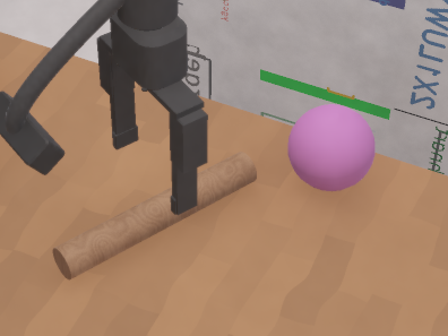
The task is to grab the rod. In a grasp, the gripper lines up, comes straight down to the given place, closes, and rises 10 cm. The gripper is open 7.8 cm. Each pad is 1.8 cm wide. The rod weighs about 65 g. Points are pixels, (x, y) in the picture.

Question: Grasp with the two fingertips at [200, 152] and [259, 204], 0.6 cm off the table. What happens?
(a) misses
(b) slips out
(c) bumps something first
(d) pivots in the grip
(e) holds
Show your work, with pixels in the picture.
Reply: Way in: clear.
The fingers overlap it by 2.1 cm from their tips.
Width at the pads: 2.6 cm
Once gripped, the pads press on it head-on.
Weight: about 65 g
Center of mass: [158, 213], 7.5 cm horizontally from the middle of where it's gripped
The pads can hold that.
Answer: e
